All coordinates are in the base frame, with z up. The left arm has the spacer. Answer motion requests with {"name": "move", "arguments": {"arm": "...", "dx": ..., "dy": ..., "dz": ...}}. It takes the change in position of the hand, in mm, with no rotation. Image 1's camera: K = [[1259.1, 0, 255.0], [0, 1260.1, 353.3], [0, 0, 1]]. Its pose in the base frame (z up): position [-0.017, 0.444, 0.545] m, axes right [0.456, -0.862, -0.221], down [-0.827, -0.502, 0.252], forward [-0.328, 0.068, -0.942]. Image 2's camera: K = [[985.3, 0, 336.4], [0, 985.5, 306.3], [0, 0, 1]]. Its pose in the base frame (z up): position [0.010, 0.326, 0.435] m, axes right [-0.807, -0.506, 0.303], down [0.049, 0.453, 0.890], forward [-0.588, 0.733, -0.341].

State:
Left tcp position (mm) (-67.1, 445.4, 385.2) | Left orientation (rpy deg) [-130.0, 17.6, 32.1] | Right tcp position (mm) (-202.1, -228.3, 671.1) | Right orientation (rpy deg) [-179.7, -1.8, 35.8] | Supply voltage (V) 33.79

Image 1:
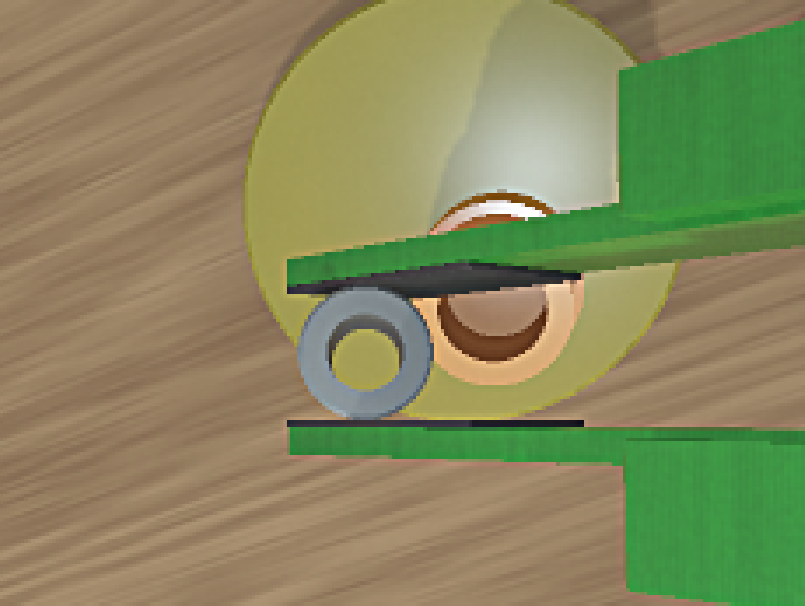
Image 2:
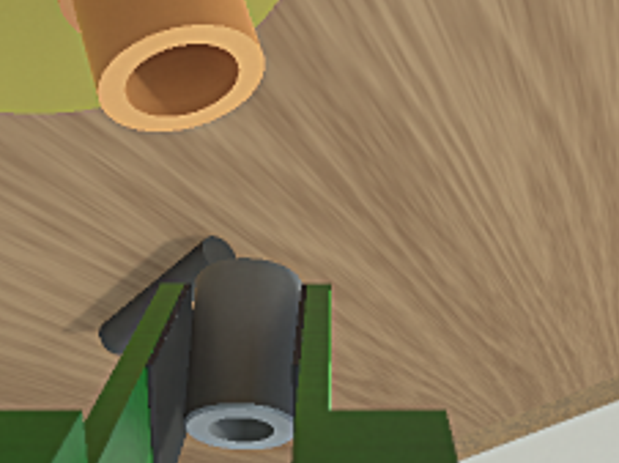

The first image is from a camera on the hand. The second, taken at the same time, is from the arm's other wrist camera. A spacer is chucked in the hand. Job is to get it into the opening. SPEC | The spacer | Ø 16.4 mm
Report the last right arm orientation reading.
[-179.7, -1.8, 35.8]

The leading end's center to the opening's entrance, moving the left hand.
{"name": "move", "arguments": {"arm": "left", "dx": 9.5, "dy": -13.2, "dz": -27.4}}
